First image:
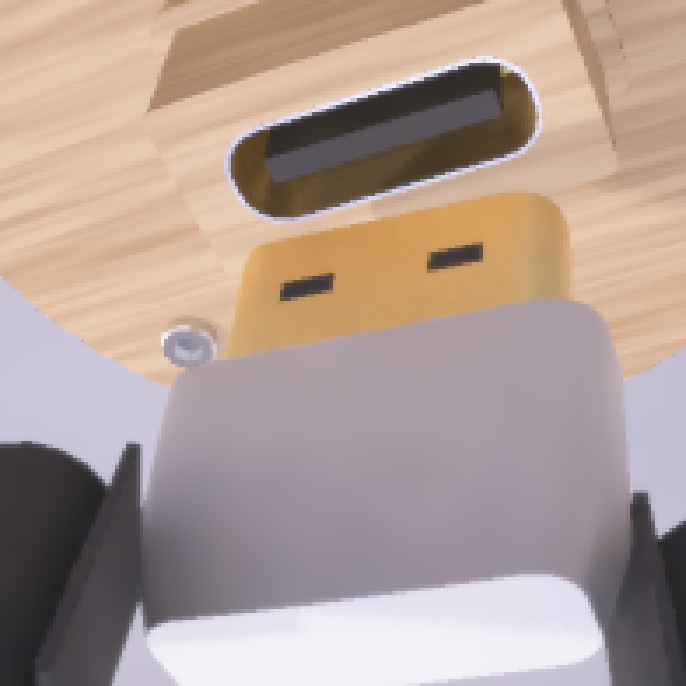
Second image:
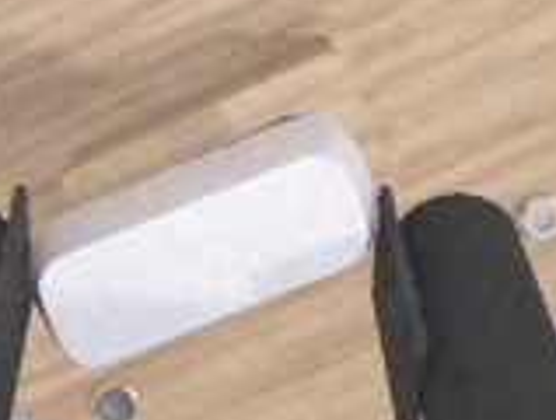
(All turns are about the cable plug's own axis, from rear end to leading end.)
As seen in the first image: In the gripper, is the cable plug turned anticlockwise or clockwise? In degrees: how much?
Anticlockwise, 23°

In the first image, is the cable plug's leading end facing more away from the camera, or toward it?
Away

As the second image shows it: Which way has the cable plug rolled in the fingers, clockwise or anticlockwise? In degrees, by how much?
Anticlockwise, 23°
